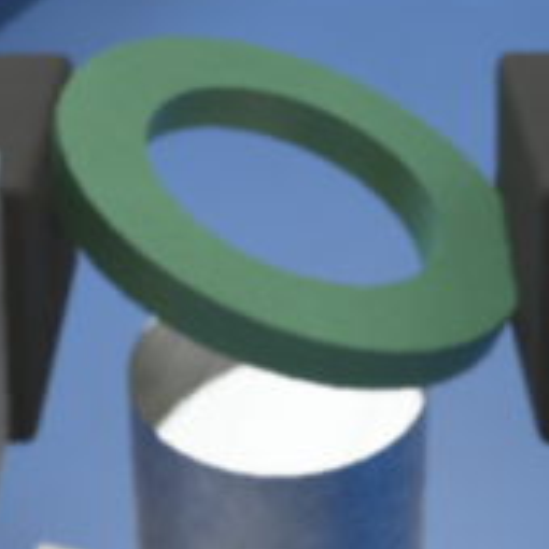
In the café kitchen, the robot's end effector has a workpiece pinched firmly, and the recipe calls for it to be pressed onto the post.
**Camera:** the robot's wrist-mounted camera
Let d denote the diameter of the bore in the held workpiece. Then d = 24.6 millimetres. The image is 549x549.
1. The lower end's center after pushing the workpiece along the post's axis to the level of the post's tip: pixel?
(277, 345)

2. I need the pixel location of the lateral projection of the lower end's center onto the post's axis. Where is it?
(276, 244)

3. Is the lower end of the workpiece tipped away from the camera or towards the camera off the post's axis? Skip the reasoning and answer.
Towards

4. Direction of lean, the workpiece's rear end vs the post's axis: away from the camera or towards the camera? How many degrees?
Away, 2°

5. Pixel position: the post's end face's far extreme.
(276, 274)

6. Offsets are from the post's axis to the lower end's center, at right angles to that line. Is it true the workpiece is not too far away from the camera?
No

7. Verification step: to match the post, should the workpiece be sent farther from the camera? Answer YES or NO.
NO

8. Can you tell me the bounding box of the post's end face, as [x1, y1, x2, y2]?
[127, 274, 427, 473]

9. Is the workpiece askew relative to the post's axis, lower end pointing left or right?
Left

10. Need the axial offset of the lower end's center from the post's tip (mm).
12 mm

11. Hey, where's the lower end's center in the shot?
(275, 223)

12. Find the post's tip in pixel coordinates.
(277, 368)

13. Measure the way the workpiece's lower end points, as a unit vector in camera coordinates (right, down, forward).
[-0.33, 0.84, 0.43]
